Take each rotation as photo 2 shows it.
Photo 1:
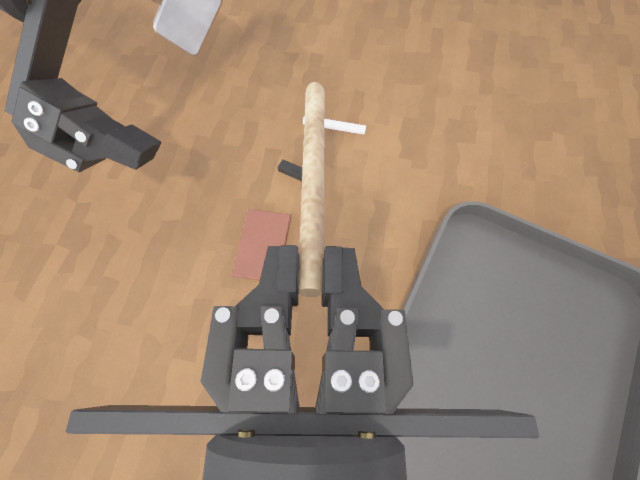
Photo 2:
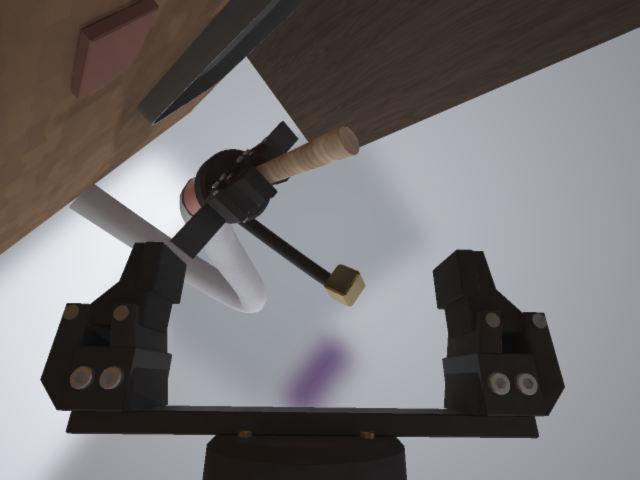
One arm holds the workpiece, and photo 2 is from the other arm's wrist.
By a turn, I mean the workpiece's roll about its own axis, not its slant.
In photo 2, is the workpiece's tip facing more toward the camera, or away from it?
Toward
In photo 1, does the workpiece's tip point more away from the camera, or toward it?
Away
